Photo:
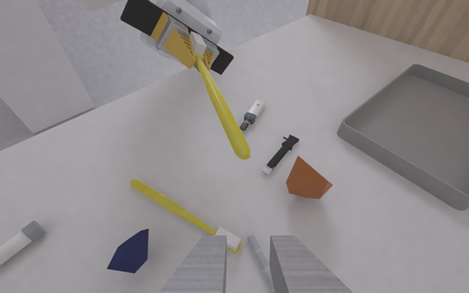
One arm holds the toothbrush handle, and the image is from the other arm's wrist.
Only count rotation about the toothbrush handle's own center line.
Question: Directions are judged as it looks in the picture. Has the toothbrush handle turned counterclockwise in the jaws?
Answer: Yes
